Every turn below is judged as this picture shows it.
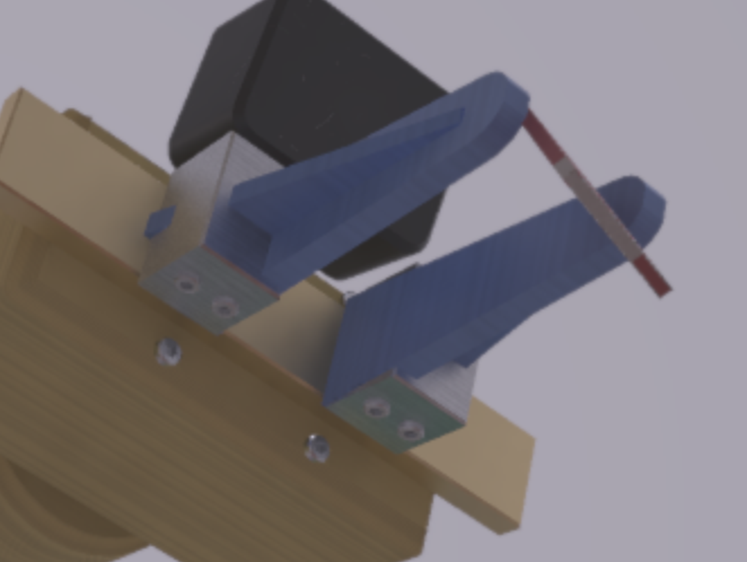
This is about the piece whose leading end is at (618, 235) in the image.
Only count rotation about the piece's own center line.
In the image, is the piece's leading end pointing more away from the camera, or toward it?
toward
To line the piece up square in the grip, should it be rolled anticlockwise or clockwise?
anticlockwise
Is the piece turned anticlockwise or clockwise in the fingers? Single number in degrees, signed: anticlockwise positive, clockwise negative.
-11
